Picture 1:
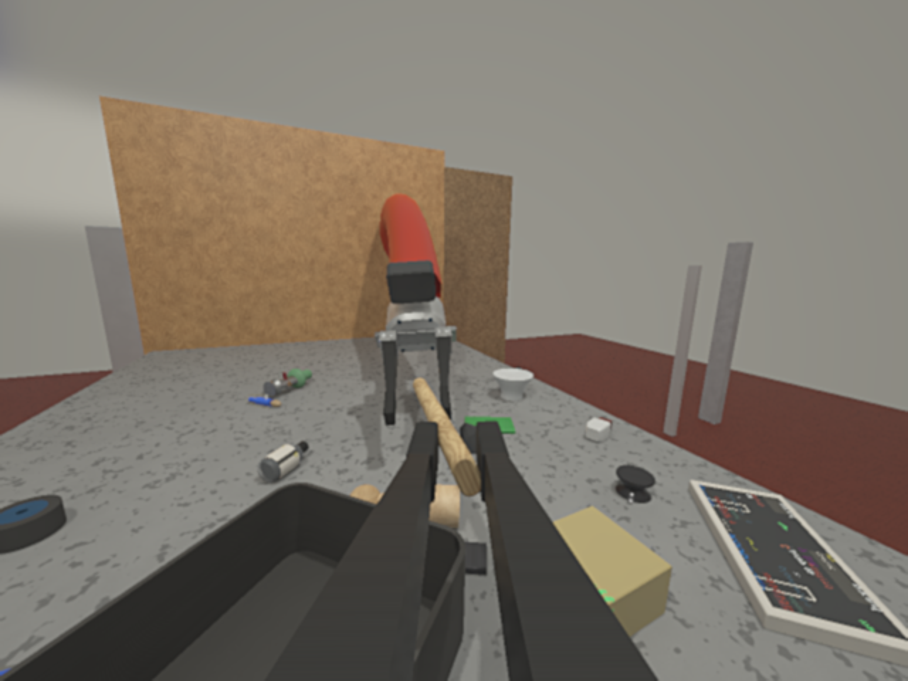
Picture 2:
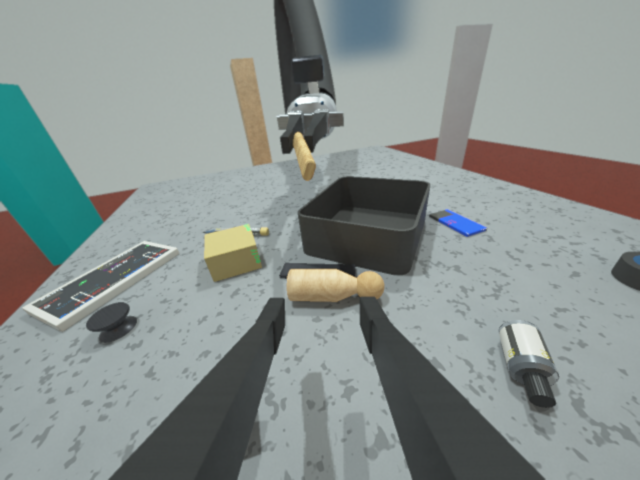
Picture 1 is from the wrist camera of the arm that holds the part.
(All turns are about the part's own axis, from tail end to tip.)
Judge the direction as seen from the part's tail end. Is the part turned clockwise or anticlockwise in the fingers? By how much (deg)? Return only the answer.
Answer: 22.1 degrees anticlockwise
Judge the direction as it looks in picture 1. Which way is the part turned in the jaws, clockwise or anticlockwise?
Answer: Anticlockwise
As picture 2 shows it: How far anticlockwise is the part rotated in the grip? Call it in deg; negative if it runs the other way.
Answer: -22.1
